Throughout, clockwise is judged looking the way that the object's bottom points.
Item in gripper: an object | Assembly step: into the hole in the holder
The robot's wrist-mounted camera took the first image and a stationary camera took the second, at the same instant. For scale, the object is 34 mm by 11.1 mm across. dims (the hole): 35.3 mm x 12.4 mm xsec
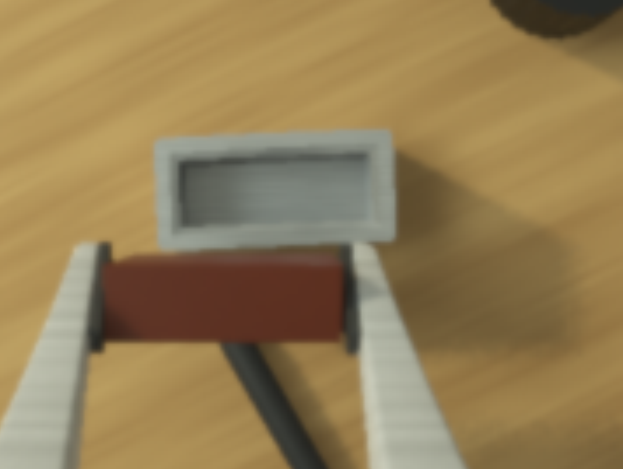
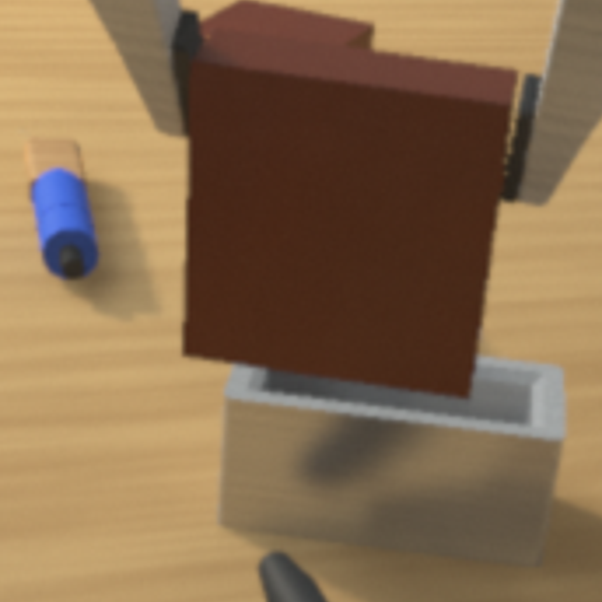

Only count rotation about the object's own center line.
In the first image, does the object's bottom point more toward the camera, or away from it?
Away
